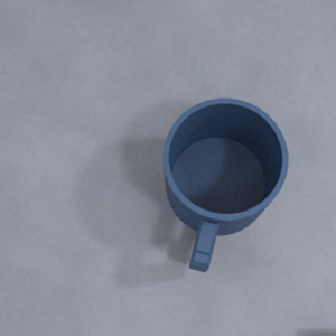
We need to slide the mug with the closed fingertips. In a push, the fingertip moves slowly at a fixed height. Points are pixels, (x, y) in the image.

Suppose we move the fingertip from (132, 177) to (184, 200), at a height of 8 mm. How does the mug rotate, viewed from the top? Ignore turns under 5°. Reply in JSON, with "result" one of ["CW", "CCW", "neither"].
{"result": "CCW"}
